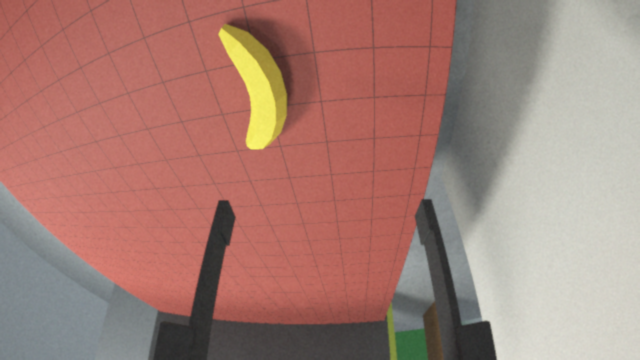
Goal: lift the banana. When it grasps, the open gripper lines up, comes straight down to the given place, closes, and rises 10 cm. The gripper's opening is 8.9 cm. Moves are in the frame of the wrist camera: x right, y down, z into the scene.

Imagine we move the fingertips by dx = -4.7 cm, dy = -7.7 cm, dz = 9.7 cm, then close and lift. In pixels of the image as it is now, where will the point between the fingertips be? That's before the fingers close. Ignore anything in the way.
[266, 105]

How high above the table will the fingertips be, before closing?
0.9 cm

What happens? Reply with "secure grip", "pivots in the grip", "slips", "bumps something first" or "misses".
secure grip

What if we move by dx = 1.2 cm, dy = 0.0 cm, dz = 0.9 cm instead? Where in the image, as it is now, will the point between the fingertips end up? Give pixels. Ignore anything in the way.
[348, 207]

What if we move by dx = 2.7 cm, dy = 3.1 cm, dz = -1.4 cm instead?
[387, 281]

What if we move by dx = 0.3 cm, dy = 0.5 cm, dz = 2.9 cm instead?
[330, 211]

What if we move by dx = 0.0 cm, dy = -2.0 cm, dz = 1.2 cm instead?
[324, 167]

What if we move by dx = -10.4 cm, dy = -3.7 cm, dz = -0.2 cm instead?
[132, 136]

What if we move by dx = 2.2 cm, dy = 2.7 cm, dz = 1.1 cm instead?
[366, 258]

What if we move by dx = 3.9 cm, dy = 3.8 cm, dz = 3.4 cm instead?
[387, 263]
